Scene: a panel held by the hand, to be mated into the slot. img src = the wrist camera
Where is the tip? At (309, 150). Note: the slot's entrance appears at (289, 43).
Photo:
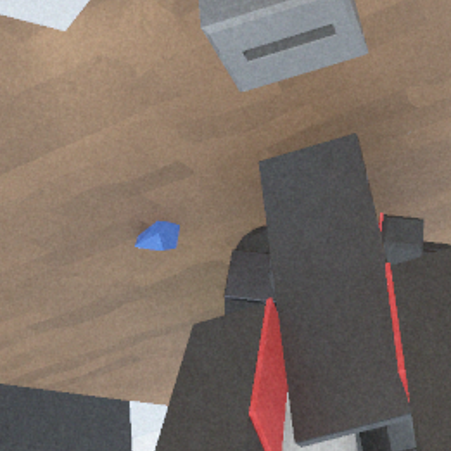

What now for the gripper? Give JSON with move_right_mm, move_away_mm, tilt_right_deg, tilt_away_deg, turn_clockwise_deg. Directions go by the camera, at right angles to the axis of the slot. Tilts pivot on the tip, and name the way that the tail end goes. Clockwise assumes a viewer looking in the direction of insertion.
{"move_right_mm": 0.0, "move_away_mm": -0.1, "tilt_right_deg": 0, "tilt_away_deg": 0, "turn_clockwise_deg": 0}

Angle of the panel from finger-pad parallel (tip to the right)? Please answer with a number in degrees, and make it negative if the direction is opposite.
1
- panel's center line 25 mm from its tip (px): (328, 259)
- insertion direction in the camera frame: [-0.18, -0.76, 0.62]
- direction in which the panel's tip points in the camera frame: [-0.17, -0.76, 0.62]
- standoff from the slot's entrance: 30.1 mm
